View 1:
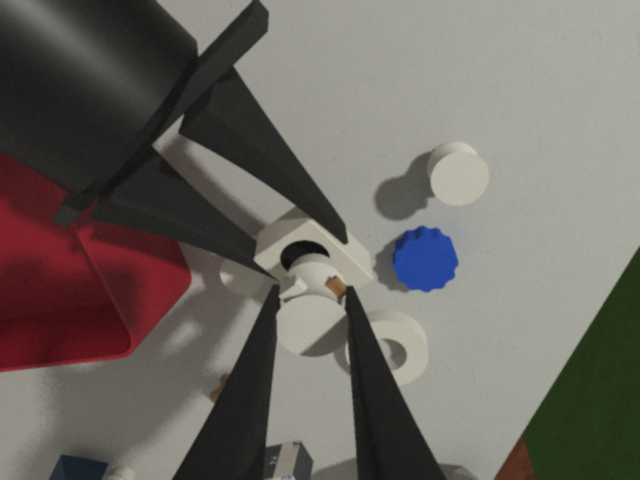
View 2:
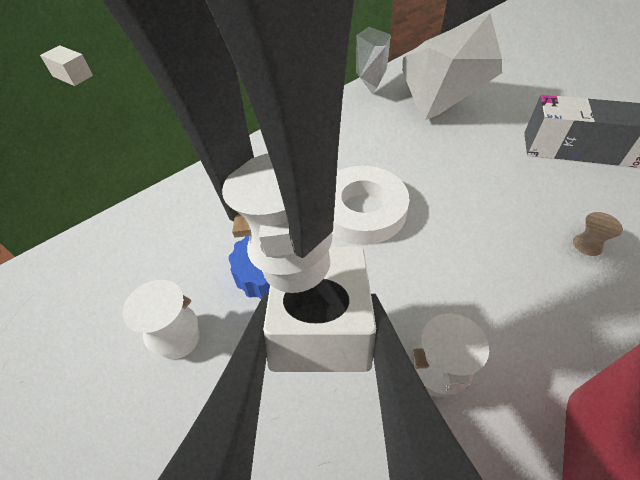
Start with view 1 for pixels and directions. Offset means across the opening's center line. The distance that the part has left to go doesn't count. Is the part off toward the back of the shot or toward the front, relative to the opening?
Toward the front
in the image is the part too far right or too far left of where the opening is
too far right
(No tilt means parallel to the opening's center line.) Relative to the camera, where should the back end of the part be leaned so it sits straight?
Away from the camera
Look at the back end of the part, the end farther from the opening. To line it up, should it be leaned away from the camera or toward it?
Away
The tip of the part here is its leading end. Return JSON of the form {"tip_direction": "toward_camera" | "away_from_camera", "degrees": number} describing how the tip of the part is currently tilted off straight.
{"tip_direction": "away_from_camera", "degrees": 15}
